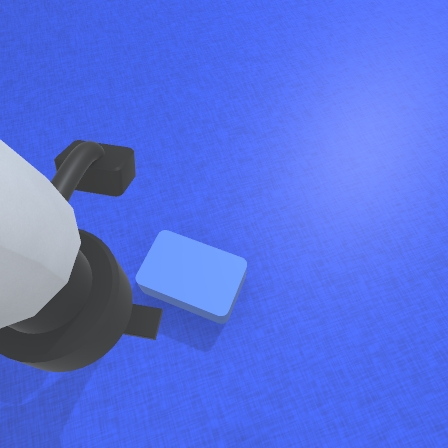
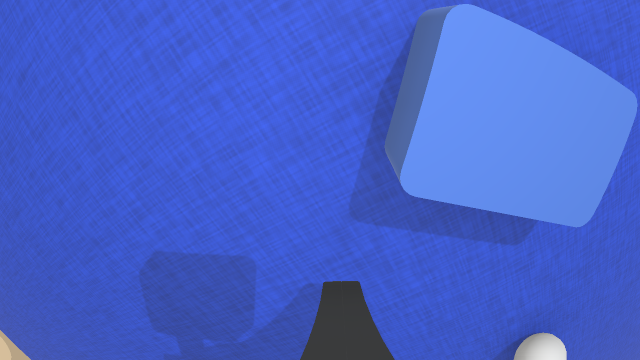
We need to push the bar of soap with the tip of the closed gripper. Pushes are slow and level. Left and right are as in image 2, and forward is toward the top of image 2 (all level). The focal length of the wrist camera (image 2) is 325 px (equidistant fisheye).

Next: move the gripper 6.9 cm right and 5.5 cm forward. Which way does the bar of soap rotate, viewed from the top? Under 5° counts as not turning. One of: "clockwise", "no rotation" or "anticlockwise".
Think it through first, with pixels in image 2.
The push goes from (341, 285) to (540, 156).
In image 2, it goes mostly right.
The center of mass is at (524, 125). Projected to the push's height, it's at (528, 128).
The push's line passes below the center of mass.
Pushing right, below the center of mass, turns it counterclockwise.
Answer: anticlockwise
